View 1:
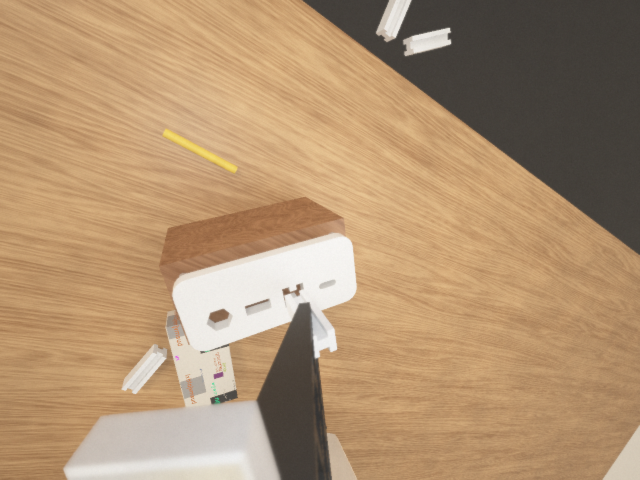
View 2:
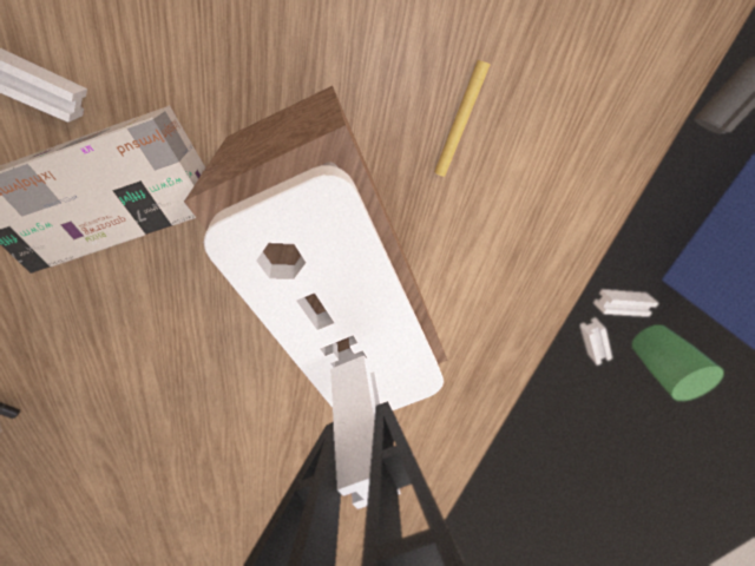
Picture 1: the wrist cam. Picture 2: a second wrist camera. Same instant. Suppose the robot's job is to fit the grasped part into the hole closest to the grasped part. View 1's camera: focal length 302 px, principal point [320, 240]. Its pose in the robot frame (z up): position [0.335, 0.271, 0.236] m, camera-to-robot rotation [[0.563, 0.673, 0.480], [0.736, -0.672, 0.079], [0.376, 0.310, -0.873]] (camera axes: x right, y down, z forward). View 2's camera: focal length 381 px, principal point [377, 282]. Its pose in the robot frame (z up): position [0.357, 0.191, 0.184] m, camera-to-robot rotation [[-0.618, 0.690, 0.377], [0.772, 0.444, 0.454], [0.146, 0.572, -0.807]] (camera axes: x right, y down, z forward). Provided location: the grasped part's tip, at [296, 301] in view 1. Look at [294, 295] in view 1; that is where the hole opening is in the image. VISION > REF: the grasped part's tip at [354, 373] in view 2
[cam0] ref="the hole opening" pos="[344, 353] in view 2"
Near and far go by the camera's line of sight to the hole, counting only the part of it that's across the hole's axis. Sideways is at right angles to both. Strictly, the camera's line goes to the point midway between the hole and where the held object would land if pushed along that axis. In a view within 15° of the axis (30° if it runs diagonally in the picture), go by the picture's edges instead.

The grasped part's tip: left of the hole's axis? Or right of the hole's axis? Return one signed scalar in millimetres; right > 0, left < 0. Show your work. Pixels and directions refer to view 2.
Leading end at [354, 373], hole at [344, 353]
Gap along the axis ≈ 12.2 mm
Pushed straight in, it lands at [351, 345]
Its miss has a component of 8.0 px right
Scale that way ≈ 2.93 px/mm
Offset = 8.0 / 2.93 = 2.7 mm
Final answer: 2.7
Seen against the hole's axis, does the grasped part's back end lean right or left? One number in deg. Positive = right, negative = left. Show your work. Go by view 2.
Leading end at [354, 373]
30 mm back along its center line: [366, 463]
If it were straight, that would be at [366, 463]
The difference has a component of 0.0 px right
At about 3.99 px/mm, that's 0.0 / 3.99 = 0.0 mm
Its back end leans asin(0.0 / 30) = 0° that way
Final answer: 0
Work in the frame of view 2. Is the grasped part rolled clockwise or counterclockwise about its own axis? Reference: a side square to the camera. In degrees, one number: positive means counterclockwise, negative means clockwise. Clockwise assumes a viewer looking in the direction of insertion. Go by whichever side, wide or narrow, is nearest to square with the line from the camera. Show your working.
Across its leading end, its midline runs from [338, 379] to [371, 366]
Square to the camera, that would run from [336, 375] to [372, 370]
So it's rolled about 19° counterclockwise
Final answer: 19
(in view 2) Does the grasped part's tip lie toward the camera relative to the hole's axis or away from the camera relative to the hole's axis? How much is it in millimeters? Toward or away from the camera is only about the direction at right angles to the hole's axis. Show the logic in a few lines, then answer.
View 2: leading end at [354, 373], hole at [344, 353]
View 1: leading end at [296, 301], hole at [294, 295]
Let g be the gap along the axis, d the offset away from view 2's camera, and s the offset to the right in view 2
s ≈ 2.7 mm
In view 2 it looks 6.5 mm out along the axis: 0.71 g + 0.7 d - 0.01 s = 6.5
In view 1 it looks -0.7 mm across the axis (right is positive): 0.78 d + 0.62 s = -0.7
Solving: g = 12.2 mm, d = -3.0 mm
Final answer: Toward, 3.0 mm
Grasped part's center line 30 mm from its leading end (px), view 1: [317, 334]
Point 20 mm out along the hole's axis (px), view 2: [348, 400]
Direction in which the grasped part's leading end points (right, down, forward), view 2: [-0.15, -0.57, 0.81]
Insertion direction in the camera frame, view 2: [-0.15, -0.57, 0.81]
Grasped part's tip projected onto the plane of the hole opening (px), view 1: [289, 290]
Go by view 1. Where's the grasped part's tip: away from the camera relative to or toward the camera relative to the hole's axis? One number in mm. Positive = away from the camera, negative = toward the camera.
-4.1
